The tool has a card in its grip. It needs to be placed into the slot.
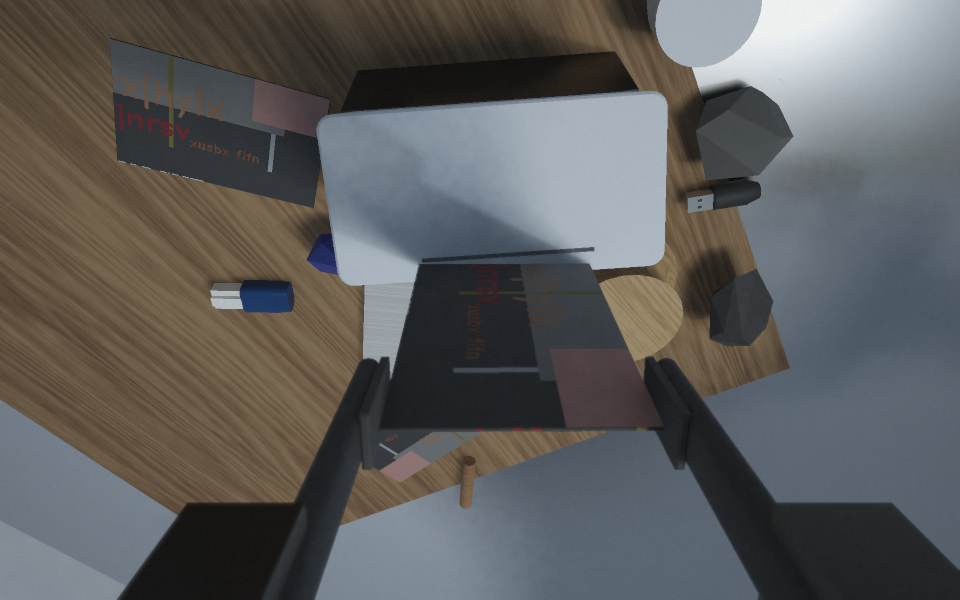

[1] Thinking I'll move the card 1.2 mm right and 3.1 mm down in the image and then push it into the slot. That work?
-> Not yet. That move goes the wrong way. Swing the card's tail end 6° up in the image, pivoting on its tip. Roll it 4° counterclockwise, as seen from its tail end. Move the card 1.2 mm right and 3.1 mm up in the image. Then slide it straight in.
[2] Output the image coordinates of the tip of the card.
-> (504, 264)
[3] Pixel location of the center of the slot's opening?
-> (508, 254)
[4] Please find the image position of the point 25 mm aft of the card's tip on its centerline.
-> (507, 297)
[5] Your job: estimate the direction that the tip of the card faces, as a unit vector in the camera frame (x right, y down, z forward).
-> [-0.01, -0.41, 0.91]
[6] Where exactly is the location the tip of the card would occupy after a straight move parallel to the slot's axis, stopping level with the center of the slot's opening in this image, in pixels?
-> (504, 264)
